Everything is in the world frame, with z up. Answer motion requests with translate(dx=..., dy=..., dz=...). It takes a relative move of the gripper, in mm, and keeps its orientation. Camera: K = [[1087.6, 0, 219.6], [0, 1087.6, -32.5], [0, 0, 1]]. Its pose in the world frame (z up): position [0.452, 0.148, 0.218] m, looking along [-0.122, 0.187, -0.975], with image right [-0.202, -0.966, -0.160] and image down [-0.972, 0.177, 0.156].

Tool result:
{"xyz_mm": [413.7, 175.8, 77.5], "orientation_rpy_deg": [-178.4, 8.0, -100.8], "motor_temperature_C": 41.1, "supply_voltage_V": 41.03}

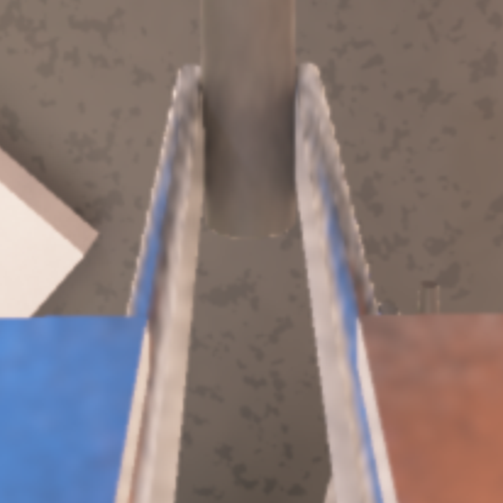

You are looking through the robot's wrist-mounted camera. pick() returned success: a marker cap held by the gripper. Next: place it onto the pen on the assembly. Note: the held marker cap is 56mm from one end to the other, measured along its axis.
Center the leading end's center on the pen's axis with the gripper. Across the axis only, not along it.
translate(dx=-4.3, dy=-22.7, dz=-2.2)
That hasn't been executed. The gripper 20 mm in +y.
translate(dx=0.0, dy=20.0, dz=0.0)
